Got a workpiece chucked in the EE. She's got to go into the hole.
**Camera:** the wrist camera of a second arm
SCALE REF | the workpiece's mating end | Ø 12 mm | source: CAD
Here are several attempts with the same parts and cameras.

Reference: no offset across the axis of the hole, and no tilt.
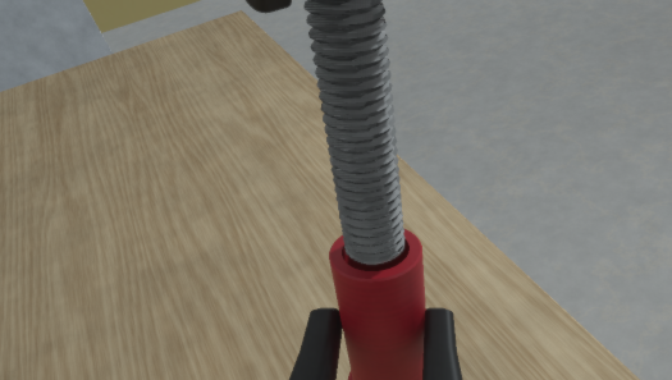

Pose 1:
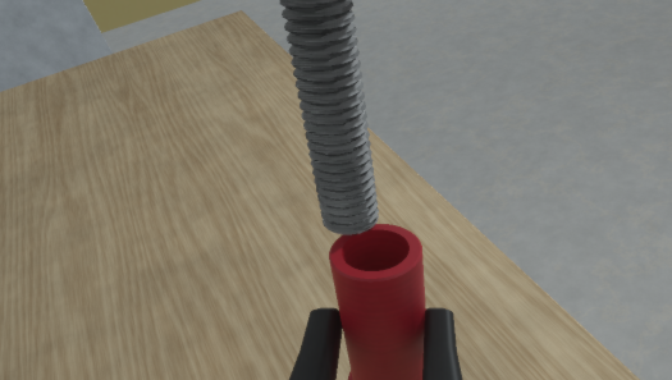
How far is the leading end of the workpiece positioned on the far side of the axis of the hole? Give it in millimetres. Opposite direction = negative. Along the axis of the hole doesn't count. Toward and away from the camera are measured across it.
10.8
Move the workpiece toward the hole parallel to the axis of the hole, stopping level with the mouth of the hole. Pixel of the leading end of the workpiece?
(351, 221)

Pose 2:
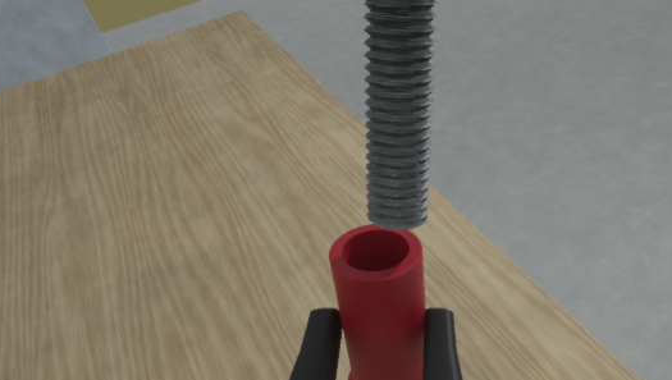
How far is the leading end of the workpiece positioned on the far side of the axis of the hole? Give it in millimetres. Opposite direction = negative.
1.1
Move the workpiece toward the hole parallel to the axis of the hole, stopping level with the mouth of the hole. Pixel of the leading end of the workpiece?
(400, 244)

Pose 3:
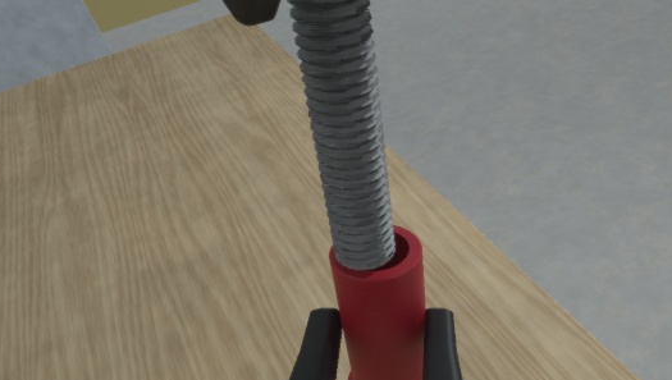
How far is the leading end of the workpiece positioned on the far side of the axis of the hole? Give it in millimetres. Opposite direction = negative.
-0.7
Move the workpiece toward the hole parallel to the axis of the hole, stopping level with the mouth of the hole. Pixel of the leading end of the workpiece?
(365, 253)

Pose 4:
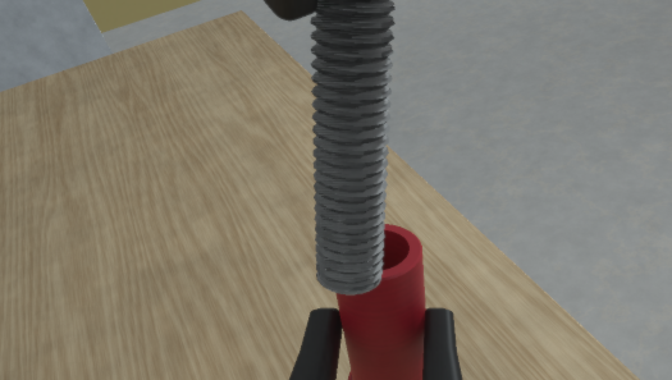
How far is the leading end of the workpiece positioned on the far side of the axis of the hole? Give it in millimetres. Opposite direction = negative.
-10.0
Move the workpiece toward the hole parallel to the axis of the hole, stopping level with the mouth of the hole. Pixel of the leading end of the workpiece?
(351, 286)

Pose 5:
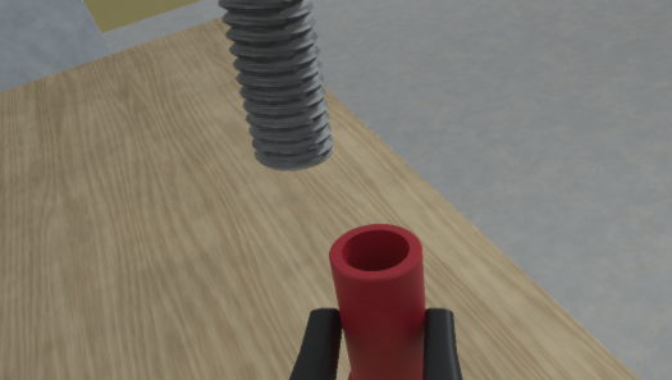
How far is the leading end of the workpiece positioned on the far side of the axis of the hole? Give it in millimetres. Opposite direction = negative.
-8.7
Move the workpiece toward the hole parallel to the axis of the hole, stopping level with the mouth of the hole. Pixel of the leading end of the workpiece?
(323, 286)

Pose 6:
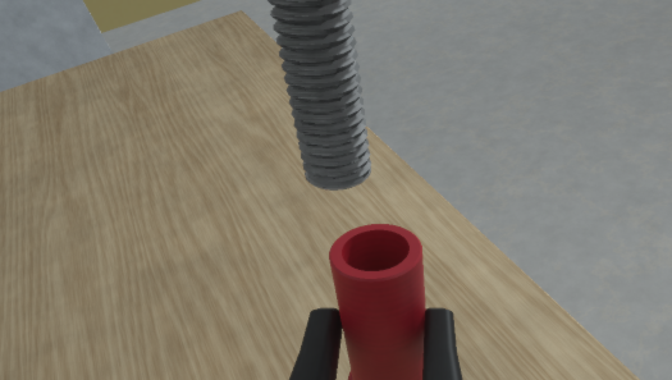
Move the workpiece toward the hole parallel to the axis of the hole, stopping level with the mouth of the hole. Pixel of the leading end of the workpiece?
(351, 249)

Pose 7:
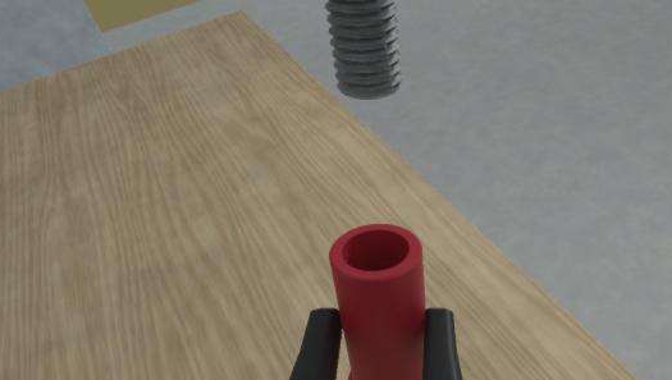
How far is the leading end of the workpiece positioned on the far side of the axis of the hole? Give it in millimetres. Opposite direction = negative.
12.6
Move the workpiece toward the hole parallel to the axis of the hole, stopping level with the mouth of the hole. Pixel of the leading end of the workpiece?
(383, 212)
